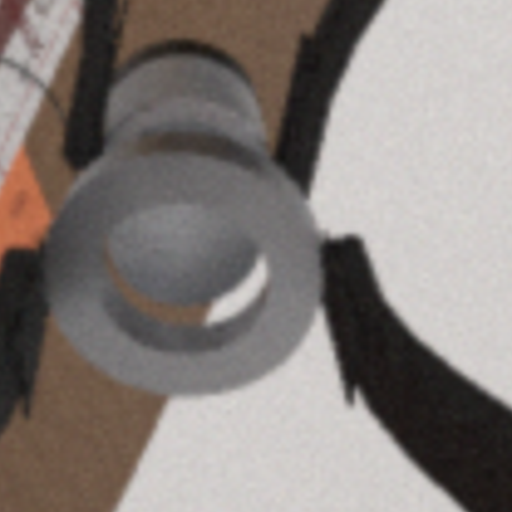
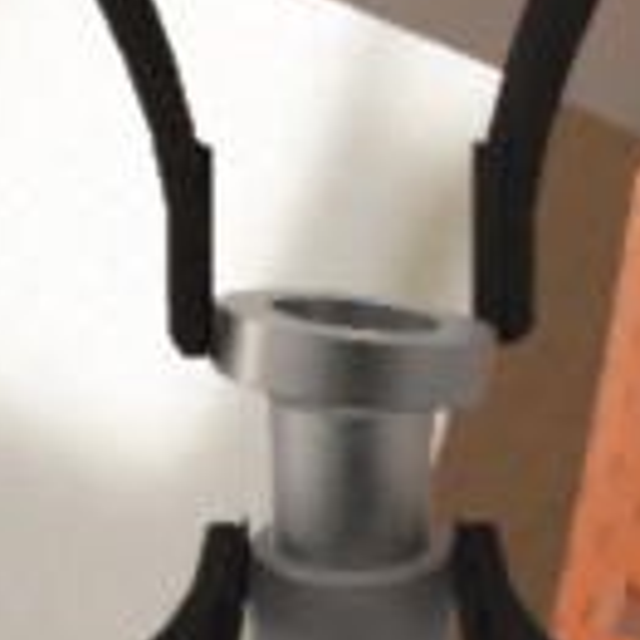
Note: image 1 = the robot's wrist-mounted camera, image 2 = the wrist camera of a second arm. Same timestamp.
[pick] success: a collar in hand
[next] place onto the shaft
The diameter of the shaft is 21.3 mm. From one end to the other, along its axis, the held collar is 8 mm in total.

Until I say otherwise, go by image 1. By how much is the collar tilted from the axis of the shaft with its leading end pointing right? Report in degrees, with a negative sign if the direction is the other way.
7
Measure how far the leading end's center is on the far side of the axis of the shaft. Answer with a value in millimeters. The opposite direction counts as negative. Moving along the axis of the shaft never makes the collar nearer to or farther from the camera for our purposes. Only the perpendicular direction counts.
1.1
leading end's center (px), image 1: [187, 254]
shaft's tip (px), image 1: [185, 239]
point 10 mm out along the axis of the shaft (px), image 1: [187, 273]
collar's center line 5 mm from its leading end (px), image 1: [183, 270]
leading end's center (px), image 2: [348, 376]
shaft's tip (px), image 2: [351, 395]
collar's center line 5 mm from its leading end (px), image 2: [353, 338]
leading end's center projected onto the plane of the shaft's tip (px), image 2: [348, 393]
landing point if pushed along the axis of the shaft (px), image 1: [186, 247]
